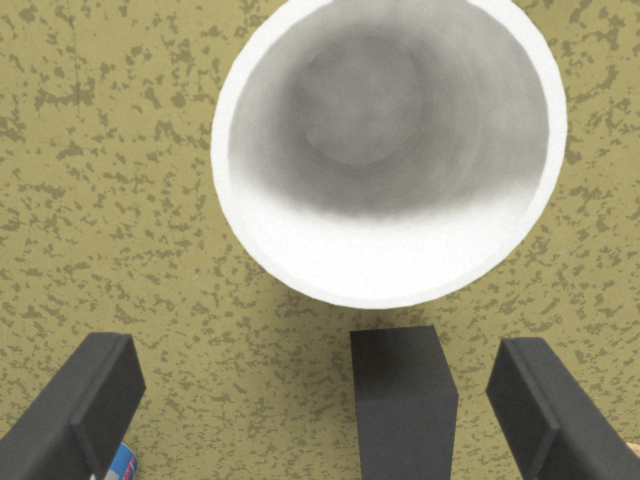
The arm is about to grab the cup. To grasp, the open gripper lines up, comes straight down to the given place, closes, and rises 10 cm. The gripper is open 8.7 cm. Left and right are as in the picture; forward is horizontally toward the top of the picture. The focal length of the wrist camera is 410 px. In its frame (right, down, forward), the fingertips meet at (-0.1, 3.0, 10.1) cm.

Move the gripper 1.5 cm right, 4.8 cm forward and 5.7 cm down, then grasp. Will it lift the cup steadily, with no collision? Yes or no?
Yes
